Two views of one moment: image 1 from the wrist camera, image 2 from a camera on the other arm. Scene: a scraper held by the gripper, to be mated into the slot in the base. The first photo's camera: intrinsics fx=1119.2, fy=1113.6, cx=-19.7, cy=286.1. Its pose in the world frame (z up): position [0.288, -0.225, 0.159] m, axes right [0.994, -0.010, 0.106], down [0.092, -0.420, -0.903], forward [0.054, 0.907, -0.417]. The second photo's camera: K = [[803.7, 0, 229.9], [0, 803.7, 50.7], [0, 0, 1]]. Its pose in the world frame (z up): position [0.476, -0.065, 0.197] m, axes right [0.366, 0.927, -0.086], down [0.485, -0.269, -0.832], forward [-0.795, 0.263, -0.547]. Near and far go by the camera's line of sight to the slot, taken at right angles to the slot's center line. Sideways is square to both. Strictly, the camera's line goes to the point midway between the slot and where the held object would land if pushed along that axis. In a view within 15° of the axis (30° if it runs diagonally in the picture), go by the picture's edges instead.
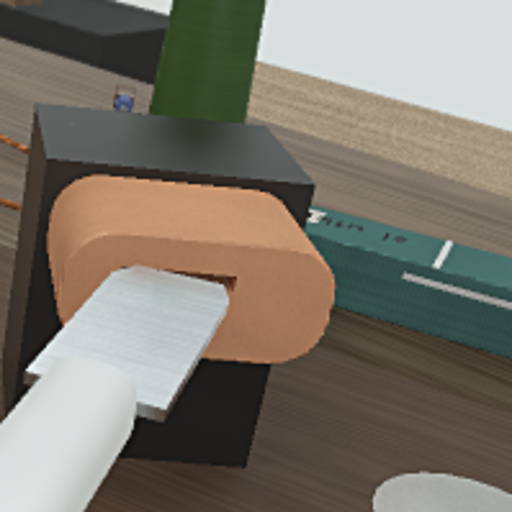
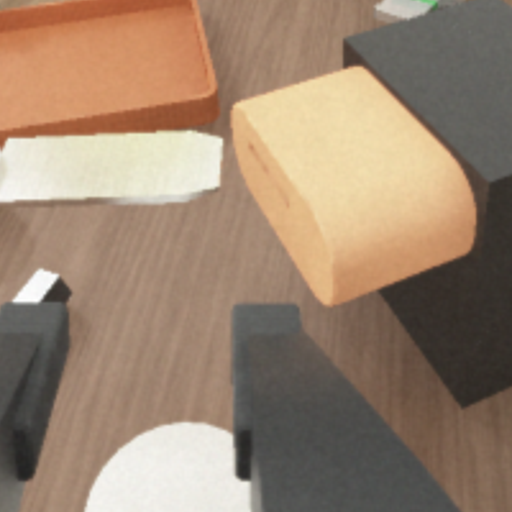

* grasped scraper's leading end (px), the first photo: x=179, y=277
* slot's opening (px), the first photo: x=178, y=278
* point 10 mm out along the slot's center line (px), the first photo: x=186, y=299
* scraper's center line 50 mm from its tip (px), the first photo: x=101, y=384
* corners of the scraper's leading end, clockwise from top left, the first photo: x=136, y=264, x=223, y=284, x=222, y=290, x=135, y=269
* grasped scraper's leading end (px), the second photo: x=220, y=163
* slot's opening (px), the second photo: x=267, y=171
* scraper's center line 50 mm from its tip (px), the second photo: x=14, y=171
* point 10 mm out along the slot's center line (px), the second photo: x=228, y=185
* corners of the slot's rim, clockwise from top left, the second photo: x=247, y=137, x=288, y=198, x=289, y=209, x=248, y=148
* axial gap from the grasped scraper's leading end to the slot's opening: 10.5 mm
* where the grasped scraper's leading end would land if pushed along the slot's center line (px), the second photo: x=261, y=150
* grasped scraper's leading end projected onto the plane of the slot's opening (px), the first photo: x=170, y=256
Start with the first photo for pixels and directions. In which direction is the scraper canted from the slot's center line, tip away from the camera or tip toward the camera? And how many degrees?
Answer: away, 12.5°
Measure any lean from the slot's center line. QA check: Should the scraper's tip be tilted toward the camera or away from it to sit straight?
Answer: The tip should be tilted 12.5° toward the camera.
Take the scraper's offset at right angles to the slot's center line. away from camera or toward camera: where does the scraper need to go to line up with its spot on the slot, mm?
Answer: away from camera, 5.5 mm
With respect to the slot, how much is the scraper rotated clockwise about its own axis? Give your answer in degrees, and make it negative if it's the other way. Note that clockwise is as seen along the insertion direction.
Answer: -1.7
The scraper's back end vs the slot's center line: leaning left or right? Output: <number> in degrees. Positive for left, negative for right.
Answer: 20.7
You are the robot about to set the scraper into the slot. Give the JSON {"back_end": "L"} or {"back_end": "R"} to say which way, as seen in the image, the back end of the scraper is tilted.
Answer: {"back_end": "L"}
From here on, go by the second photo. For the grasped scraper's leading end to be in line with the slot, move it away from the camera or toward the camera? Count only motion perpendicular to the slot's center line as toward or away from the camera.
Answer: away
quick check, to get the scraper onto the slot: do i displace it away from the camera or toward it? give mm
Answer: away from the camera, 1.5 mm
